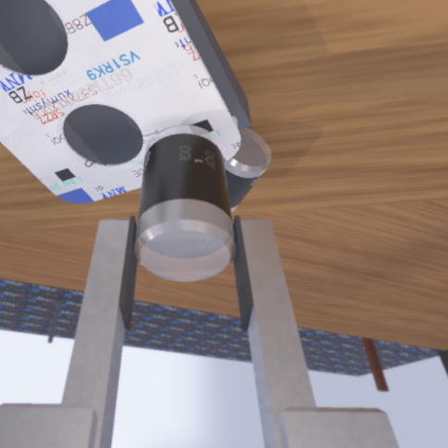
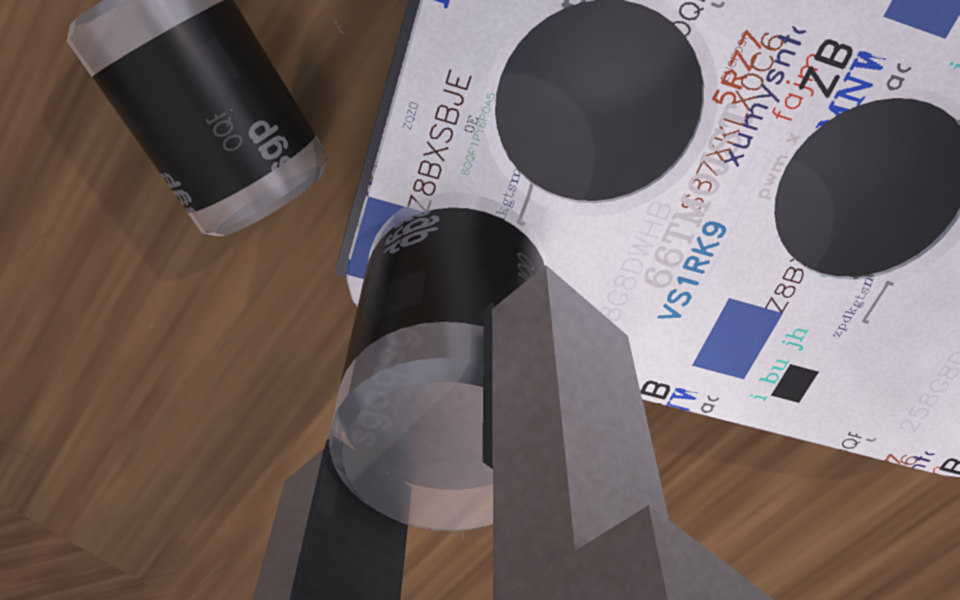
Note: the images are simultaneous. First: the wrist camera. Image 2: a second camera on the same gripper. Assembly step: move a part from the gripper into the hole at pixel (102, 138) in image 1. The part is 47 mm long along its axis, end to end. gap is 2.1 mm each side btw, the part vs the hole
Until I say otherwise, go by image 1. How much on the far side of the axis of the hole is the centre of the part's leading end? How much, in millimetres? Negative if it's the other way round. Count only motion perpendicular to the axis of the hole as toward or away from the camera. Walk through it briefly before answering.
Image 1: leading end at (183, 151), hole at (102, 138)
Image 2: leading end at (457, 266), hole at (600, 109)
Let g be the gap along the axis, d the offset away from image 1's camera, and s the offset to the right in image 1
s ≈ 33.8 mm
In image 1 it looks -5.6 mm out along the axis: 0.69 g + 0.71 d - 0.11 s = -5.6
In image 2 it looks 13.1 mm out along the axis: 0.35 g - 0.93 d + 0.07 s = 13.1
Solving: g = 6.6 mm, d = -9.1 mm
=> -9.1
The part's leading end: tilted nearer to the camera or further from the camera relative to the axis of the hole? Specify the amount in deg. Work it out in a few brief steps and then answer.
If it were straight, the part would be seen about 43° from end-on
It's seen about 42° from end-on
Its rear end leans 43 - 42 = 1° nearer to the camera, so its leading end points further from the camera
=> further, 1°
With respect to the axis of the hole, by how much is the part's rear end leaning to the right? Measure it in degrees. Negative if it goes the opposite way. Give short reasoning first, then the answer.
Leading end at (183, 151)
30 mm back along its center line: (184, 212)
If it were straight, that would be at (178, 213)
The difference has a component of 5.8 px to the right
At about 2.97 px/mm, that's 5.8 / 2.97 = 2.0 mm
Its rear end leans asin(2.0 / 30) = 4° that way, so its leading end points to the left
=> 4
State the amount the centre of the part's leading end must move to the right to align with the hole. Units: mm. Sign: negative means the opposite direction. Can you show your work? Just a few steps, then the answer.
Leading end at (183, 151), hole at (102, 138)
Gap along the axis ≈ 6.7 mm
Pushed straight in, it lands at (184, 140)
Its miss has a component of 80.7 px to the right
Scale that way ≈ 2.39 px/mm
Offset = 80.7 / 2.39 = 33.8 mm
=> -33.8
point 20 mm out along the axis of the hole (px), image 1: (89, 173)
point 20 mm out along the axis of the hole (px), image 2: (620, 153)
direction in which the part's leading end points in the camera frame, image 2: [0.01, -0.56, 0.83]
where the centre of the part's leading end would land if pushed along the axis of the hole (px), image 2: (457, 248)
